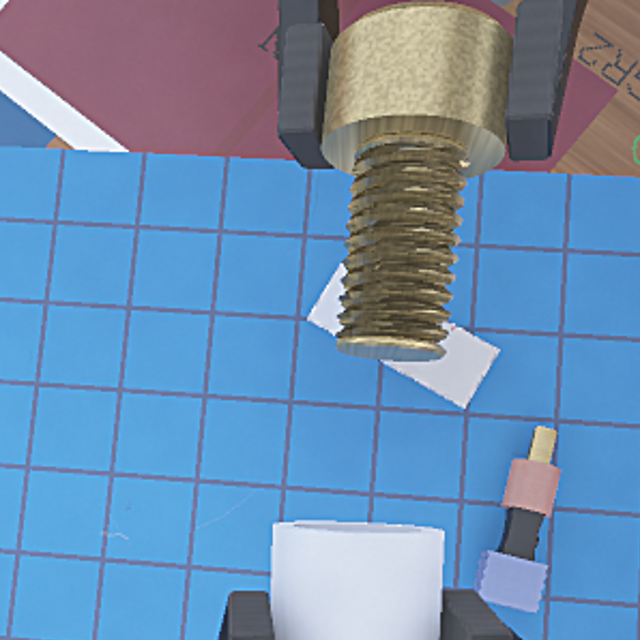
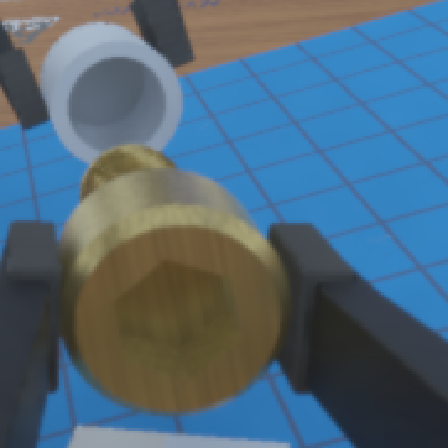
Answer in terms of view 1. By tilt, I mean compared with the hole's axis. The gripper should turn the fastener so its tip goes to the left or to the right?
So the tip goes to the right.
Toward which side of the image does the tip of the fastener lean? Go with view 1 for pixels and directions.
Left
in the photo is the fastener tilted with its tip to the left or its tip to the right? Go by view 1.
left
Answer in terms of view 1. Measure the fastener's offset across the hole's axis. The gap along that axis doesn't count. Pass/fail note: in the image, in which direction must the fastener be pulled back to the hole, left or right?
Left
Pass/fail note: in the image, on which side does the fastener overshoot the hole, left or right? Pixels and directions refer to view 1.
Right
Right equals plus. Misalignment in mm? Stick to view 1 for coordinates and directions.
4 mm
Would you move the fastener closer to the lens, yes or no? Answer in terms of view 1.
Yes
